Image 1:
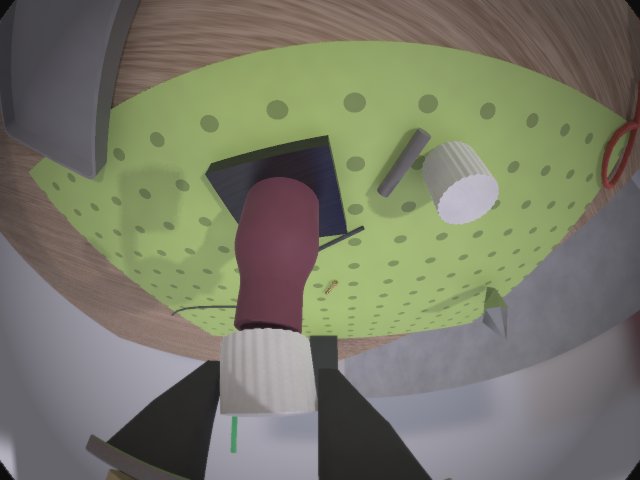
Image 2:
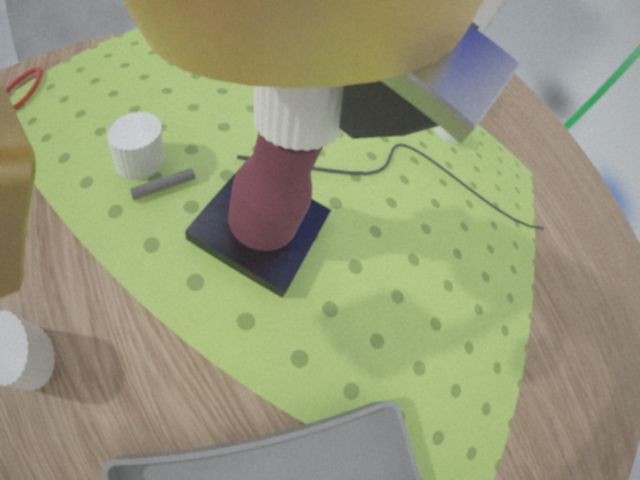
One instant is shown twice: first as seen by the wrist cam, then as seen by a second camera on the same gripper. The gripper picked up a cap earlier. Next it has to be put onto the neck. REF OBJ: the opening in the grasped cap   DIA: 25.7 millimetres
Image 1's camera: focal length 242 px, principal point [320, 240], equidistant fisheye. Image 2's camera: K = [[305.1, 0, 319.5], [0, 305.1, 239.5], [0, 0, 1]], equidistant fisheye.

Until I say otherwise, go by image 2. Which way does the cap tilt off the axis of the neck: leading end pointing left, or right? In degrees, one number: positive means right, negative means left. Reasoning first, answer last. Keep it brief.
Leading end at [298, 120]
10 mm back along its center line: [302, 96]
If it were straight, that would be at [307, 97]
The difference has a component of 5.4 px left
At about 3.06 px/mm, that's 5.4 / 3.06 = 1.8 mm
Its back end leans asin(1.8 / 10) = 10° that way, so its leading end points right
So: +10
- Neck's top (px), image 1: [267, 331]
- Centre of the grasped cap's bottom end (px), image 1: [265, 345]
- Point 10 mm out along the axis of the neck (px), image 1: [265, 358]
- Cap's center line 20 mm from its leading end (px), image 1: [268, 401]
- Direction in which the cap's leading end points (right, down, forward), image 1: [-0.14, -0.72, 0.68]
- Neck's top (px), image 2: [293, 130]
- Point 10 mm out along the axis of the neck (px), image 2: [301, 109]
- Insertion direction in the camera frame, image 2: [-0.32, 0.47, 0.82]
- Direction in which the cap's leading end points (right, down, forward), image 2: [-0.15, 0.49, 0.86]
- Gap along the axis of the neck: 5.2 mm
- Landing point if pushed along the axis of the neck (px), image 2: [294, 130]
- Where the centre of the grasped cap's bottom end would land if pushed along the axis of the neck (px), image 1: [266, 331]
